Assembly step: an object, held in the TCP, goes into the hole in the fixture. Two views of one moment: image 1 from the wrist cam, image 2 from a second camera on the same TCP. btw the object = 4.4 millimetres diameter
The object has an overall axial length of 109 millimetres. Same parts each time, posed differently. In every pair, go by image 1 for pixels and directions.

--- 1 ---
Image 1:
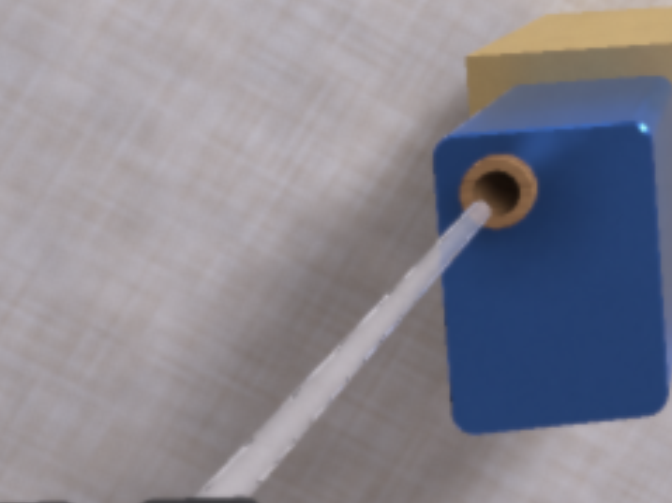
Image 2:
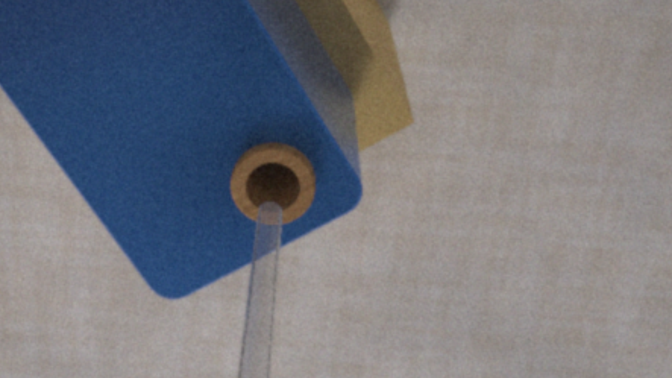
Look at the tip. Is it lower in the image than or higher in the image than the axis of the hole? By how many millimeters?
0.0 mm
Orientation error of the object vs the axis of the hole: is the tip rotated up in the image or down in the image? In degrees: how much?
0 degrees
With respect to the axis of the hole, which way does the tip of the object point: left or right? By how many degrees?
0 degrees

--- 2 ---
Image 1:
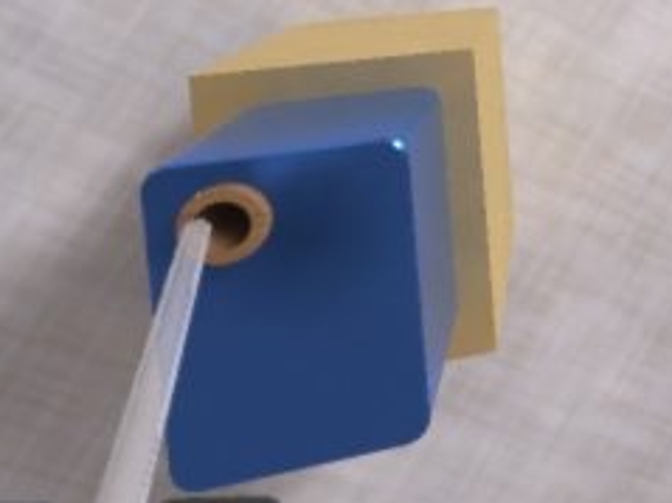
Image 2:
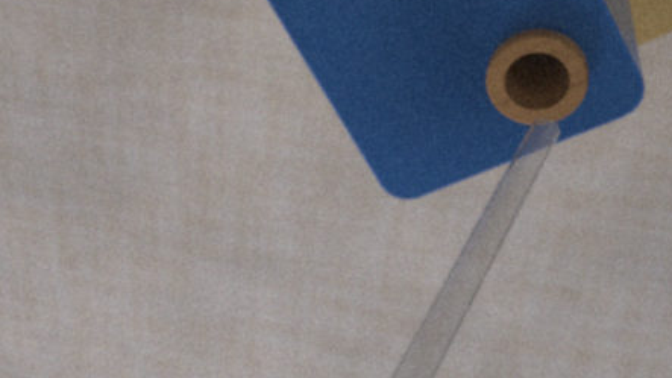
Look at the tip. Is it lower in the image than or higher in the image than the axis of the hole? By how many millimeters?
Higher, 3.6 mm
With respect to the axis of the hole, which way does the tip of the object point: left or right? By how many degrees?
Left, 15 degrees

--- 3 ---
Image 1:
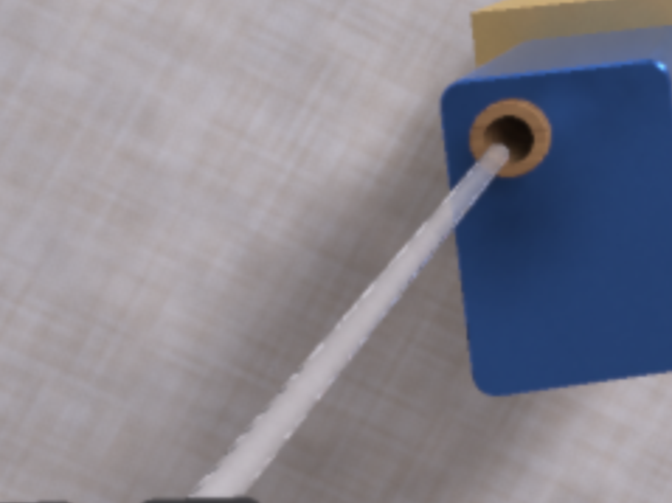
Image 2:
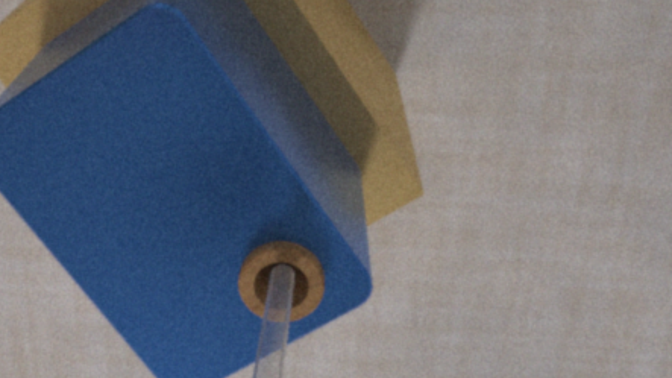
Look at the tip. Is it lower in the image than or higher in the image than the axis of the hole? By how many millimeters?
Lower, 2.5 mm
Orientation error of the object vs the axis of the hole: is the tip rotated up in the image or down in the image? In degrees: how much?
Up, 7 degrees
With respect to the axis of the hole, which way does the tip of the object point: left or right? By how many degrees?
Right, 2 degrees
